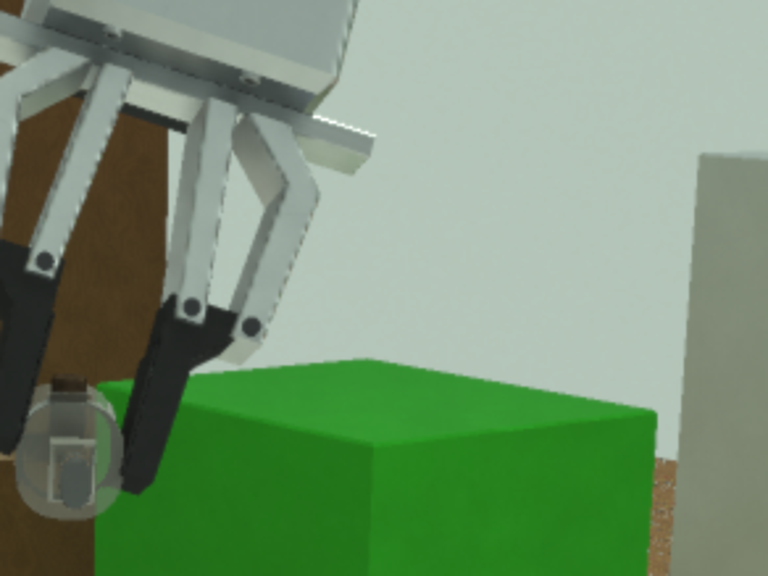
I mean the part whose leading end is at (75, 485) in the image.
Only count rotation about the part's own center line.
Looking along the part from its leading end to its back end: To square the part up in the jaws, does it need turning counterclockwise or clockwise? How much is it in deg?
Clockwise, 14.8°

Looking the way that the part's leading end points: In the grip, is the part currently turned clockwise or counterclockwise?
Clockwise

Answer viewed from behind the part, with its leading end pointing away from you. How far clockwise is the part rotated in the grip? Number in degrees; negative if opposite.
14.8

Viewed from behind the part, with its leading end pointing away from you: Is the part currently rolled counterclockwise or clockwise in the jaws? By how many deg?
Clockwise, 14.8°
